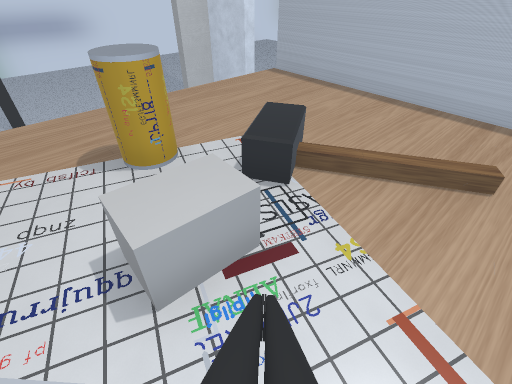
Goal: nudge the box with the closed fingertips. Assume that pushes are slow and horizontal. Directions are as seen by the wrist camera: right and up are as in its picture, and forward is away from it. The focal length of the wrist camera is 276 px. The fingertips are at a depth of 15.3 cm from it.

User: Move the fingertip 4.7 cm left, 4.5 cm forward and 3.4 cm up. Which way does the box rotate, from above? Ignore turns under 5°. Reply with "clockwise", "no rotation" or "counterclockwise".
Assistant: no rotation

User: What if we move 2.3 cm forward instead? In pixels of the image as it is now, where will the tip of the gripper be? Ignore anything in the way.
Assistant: (262, 292)

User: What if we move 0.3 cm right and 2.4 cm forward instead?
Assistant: (267, 291)

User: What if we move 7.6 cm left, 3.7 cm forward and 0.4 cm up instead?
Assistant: (152, 278)

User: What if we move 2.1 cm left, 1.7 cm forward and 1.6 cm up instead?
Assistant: (228, 269)

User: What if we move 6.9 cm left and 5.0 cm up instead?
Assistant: (139, 217)

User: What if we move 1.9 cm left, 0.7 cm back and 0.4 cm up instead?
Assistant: (227, 305)

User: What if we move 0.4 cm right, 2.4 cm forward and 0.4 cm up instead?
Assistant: (268, 286)

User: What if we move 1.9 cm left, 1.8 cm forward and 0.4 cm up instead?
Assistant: (232, 289)
